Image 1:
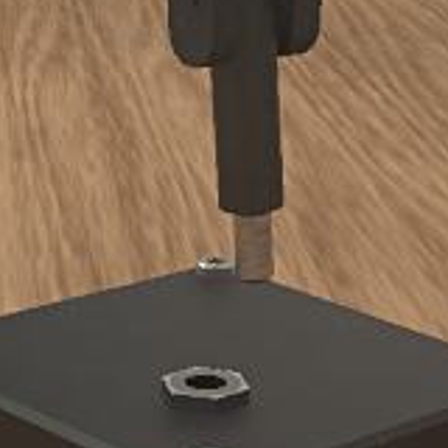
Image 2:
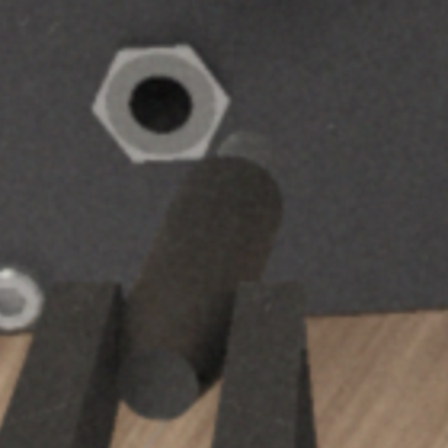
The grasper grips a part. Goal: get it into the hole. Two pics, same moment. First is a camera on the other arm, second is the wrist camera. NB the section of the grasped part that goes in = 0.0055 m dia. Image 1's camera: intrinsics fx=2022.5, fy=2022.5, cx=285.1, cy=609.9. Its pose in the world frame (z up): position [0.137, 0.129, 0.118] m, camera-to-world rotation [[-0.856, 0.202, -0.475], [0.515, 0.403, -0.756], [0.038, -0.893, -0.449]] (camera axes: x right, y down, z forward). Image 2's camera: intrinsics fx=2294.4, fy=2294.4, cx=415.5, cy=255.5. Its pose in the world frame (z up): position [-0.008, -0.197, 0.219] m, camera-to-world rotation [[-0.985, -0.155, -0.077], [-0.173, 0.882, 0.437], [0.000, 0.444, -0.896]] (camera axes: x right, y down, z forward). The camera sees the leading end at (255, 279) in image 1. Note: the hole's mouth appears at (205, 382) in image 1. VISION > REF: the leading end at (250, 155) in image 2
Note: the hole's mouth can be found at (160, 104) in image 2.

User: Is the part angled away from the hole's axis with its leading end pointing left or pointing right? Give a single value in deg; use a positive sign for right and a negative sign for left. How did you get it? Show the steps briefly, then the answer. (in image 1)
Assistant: Leading end at (255, 279)
30 mm back along its center line: (244, 69)
If it were straight, that would be at (262, 67)
The difference has a component of 18.3 px left
At about 7.32 px/mm, that's 18.3 / 7.32 = 2.5 mm
Its back end leans asin(2.5 / 30) = 5° that way, so its leading end points right
Answer: 5
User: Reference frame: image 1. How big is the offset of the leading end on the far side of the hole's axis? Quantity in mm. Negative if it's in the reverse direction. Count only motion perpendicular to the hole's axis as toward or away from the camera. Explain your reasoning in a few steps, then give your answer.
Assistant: Image 1: leading end at (255, 279), hole at (205, 382)
Image 2: leading end at (250, 155), hole at (160, 104)
Let g be the gap along the axis, d the offset away from image 1's camera, and s the offset to the right in image 1
s ≈ 6.8 mm
In image 1 it looks 14.9 mm out along the axis: 0.94 g + 0.35 d = 14.9
In image 2 it looks 2.4 mm out along the axis: 0.4 g - 0.84 d + 0.37 s = 2.4
Solving: g = 13.4 mm, d = 6.5 mm
Answer: 6.5
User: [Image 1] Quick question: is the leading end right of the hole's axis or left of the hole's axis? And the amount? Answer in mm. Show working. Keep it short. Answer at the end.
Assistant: Leading end at (255, 279), hole at (205, 382)
Gap along the axis ≈ 13.5 mm
Pushed straight in, it lands at (252, 368)
Its miss has a component of 46.6 px right
Scale that way ≈ 6.89 px/mm
Offset = 46.6 / 6.89 = 6.8 mm
Answer: Right, 6.8 mm
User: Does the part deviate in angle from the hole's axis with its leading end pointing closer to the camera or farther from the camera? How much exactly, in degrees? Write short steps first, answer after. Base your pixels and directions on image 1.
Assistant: Leading end at (255, 279)
30 mm back along its center line: (244, 69)
If it were straight, that would be at (262, 67)
The difference has a component of 1.9 px closer to the camera
At about 1.54 px/mm, that's 1.9 / 1.54 = 1.2 mm
Its back end leans asin(1.2 / 30) = 2° that way, so its leading end points farther from the camera
Answer: Farther, 2°
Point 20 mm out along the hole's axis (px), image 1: (208, 247)
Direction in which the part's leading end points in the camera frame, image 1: [0.04, 0.87, 0.49]
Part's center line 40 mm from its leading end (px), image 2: (166, 362)
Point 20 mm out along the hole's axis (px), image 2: (138, 192)
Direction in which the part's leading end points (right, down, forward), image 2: [0.09, -0.42, 0.90]
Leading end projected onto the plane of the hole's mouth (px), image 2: (259, 98)
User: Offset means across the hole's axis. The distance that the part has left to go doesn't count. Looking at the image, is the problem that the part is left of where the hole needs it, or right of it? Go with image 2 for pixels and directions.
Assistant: It's right of it.
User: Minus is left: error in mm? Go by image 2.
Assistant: 9.0 mm
